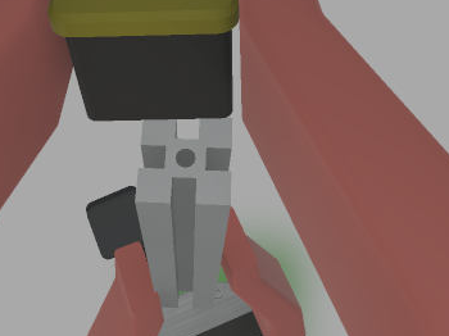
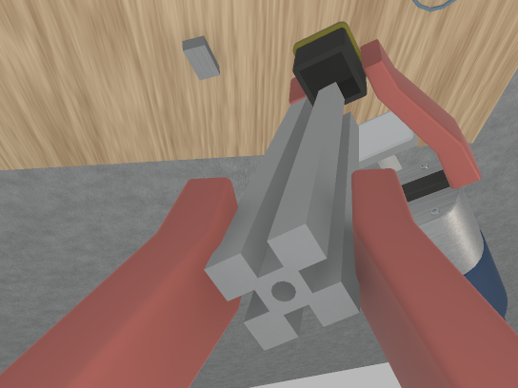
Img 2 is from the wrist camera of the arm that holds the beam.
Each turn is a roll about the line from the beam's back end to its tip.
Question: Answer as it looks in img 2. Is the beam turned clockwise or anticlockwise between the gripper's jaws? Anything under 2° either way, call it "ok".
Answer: anticlockwise

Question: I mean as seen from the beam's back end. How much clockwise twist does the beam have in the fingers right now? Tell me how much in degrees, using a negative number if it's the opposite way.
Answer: -23

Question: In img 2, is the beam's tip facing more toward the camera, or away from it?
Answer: away

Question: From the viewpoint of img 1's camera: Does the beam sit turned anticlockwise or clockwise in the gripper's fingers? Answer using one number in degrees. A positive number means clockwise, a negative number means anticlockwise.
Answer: 23

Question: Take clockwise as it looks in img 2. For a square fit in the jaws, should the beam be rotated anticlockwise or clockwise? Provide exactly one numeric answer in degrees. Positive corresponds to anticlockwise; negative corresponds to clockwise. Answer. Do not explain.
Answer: -23
